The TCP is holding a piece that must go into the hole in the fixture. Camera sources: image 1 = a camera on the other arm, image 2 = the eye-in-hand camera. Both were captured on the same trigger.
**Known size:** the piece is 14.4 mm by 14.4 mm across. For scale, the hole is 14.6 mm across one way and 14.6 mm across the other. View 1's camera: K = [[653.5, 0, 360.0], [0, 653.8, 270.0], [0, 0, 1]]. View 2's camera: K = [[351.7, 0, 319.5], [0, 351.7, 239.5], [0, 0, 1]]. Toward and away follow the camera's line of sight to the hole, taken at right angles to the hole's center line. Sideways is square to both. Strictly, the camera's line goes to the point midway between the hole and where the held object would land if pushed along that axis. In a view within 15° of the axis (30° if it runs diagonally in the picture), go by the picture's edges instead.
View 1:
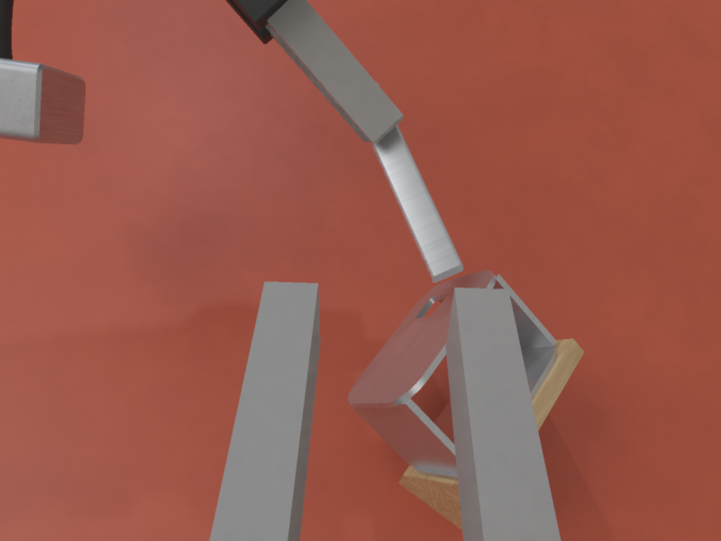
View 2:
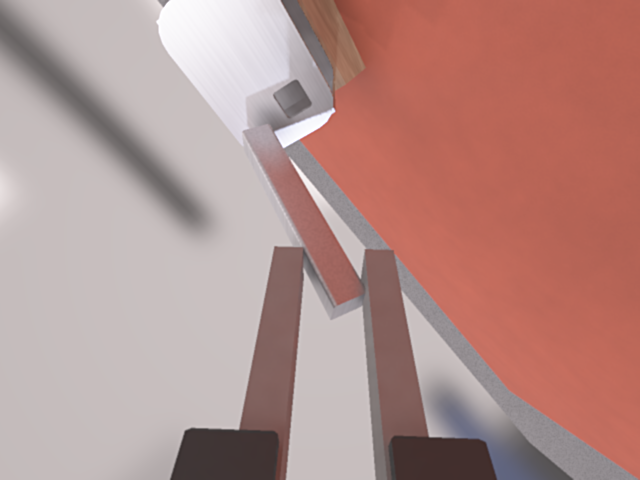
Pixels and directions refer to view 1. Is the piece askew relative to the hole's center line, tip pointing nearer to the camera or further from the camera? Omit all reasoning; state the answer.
Nearer

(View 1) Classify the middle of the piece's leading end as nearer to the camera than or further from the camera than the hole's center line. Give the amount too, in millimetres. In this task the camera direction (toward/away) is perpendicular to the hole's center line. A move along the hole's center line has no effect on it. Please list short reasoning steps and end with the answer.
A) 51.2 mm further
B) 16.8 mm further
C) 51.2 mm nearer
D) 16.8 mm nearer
View 1: tip at [447, 273], hole at [431, 305]
View 2: tip at [257, 138], hole at [292, 99]
Let g be the gap along the axis, d the offset away from view 1's camera, and s the offset to the right in view 1
s ≈ 15.0 mm
In view 1 it looks 5.6 mm out along the axis: 0.95 g + 0.32 d - 0.01 s = 5.6
In view 2 it looks -11.9 mm across the axis (right is positive): 0.96 d + 0.28 s = -11.9
Solving: g = 11.7 mm, d = -16.8 mm
Answer: D

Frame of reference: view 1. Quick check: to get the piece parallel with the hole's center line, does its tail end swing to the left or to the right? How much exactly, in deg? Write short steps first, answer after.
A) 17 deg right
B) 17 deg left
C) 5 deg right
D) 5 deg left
Tip at [447, 273]
50 mm back along its center line: [402, 175]
If it were straight, that would be at [372, 188]
The difference has a component of 34.3 px to the right
At about 2.31 px/mm, that's 34.3 / 2.31 = 14.8 mm
Its tail end leans asin(14.8 / 50) = 17° that way, so its tip points to the left
Answer: B

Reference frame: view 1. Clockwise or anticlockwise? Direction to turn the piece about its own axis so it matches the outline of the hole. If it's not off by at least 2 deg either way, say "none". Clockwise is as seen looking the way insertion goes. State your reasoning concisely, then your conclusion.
Across its tip, its midline runs from [432, 280] to [463, 267]
Matched to the hole, that would run from [434, 277] to [460, 270]
So it's rolled about 32° clockwise
Answer: Anticlockwise

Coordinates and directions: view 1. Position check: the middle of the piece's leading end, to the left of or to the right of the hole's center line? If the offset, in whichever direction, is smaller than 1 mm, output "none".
Right
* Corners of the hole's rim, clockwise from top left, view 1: [431, 297], [449, 292], [432, 315], [414, 318]
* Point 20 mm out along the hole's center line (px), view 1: [403, 275]
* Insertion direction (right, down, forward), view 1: [0.66, 0.72, 0.21]
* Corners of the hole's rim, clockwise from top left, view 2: [271, 94], [296, 77], [313, 105], [288, 119]
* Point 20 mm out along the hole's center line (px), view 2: [288, 115]
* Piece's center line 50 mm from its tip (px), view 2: [299, 216]
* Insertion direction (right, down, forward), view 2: [0.03, -0.65, 0.76]
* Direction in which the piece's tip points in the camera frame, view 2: [-0.44, -0.78, 0.44]
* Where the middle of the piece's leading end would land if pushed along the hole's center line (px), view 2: [261, 128]
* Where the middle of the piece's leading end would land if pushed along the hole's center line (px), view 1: [464, 293]

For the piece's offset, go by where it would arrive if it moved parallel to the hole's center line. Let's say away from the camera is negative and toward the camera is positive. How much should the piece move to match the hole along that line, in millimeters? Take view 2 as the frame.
+20.0 mm

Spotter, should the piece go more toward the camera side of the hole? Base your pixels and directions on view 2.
Yes

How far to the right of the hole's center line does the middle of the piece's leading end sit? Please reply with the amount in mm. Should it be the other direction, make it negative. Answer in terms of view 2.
-10.3

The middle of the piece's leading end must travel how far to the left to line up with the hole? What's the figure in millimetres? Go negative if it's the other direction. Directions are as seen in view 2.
-10.3

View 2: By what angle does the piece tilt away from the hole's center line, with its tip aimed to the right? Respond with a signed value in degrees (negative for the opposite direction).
-33

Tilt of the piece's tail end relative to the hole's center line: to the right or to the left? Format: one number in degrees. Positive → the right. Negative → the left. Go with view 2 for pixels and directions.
33
